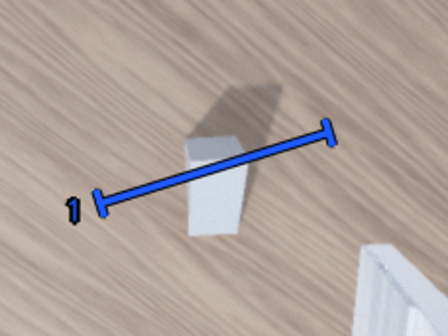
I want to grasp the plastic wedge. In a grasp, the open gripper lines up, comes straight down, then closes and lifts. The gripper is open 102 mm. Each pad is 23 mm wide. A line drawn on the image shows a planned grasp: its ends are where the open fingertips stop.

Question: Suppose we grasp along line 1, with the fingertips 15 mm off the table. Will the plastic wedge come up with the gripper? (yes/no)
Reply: yes
